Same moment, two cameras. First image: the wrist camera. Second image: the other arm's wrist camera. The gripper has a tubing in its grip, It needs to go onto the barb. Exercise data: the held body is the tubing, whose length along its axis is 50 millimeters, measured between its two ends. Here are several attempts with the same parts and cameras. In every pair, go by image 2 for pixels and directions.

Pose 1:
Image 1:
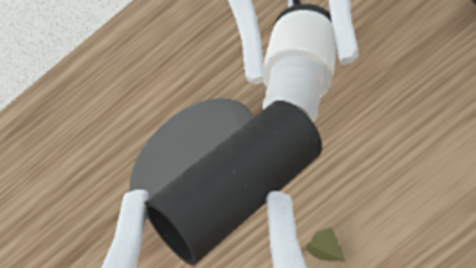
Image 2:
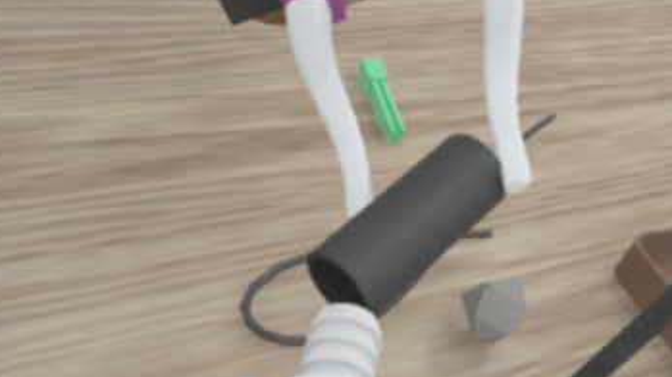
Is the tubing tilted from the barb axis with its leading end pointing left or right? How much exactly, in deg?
left, 33.3°
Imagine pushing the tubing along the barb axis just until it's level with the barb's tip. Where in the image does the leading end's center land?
[332, 314]
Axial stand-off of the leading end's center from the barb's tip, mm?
7.4 mm

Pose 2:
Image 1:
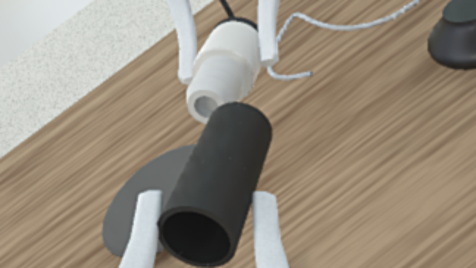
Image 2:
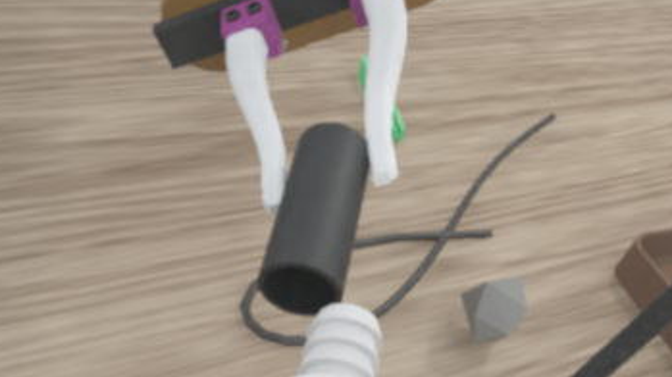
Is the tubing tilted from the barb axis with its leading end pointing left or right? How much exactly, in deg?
right, 0.2°
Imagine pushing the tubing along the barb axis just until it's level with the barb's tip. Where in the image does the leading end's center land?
[290, 324]
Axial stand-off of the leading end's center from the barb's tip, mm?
10.4 mm
